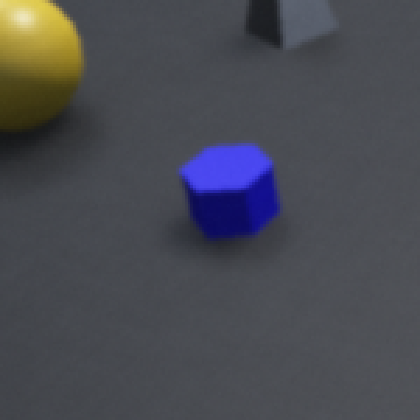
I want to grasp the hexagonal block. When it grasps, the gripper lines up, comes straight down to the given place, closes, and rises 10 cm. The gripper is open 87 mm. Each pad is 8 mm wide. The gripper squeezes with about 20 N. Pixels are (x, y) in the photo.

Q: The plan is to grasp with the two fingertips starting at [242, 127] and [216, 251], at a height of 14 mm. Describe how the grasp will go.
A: It's held firmly, and lifts cleanly.
